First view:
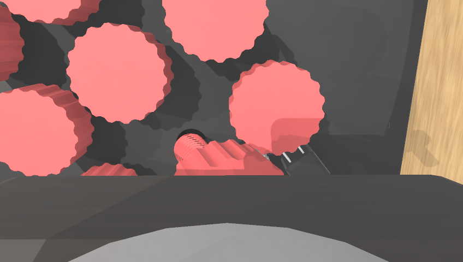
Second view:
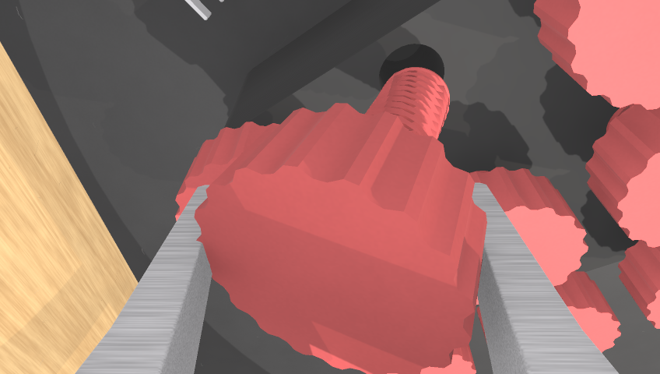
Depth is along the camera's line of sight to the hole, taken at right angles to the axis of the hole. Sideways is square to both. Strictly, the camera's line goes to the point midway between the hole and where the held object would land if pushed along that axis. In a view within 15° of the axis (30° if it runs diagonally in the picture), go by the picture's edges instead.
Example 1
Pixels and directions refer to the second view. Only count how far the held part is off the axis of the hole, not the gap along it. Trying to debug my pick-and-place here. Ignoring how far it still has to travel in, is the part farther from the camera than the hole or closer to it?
Farther
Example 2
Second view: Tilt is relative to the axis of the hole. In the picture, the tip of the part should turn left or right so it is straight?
left
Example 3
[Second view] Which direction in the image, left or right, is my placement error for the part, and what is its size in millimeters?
Left, 0.7 mm
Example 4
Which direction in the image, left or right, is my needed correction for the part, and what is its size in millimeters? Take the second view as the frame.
Right, 0.7 mm
